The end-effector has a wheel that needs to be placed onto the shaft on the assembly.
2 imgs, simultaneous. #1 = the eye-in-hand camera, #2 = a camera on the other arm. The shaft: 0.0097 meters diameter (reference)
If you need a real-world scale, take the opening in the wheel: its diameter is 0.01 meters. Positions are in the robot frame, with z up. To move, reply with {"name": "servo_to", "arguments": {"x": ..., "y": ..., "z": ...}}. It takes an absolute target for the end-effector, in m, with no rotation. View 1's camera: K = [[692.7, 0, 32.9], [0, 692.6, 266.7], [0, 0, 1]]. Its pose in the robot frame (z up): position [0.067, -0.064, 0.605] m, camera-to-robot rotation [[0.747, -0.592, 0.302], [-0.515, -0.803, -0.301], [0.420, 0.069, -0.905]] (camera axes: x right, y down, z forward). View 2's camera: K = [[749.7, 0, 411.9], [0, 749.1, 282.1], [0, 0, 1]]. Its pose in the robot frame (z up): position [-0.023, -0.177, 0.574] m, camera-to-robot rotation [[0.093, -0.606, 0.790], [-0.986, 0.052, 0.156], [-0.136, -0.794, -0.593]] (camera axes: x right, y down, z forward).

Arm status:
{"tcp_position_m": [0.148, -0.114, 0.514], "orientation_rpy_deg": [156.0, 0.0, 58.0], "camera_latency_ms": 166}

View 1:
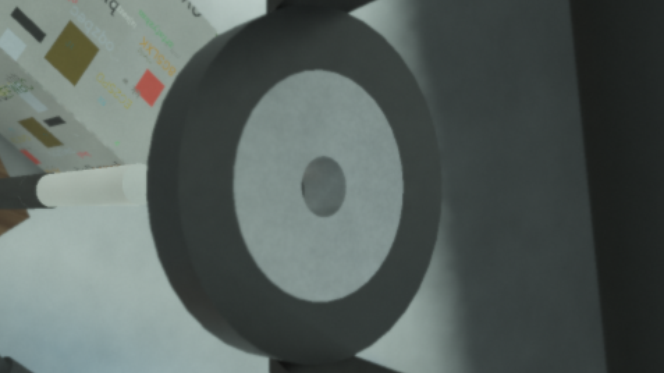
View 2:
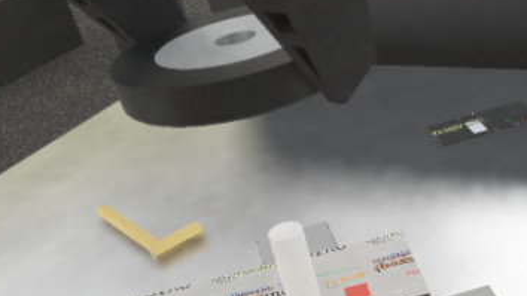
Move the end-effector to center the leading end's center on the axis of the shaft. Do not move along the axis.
{"name": "servo_to", "arguments": {"x": 0.150, "y": -0.112, "z": 0.514}}
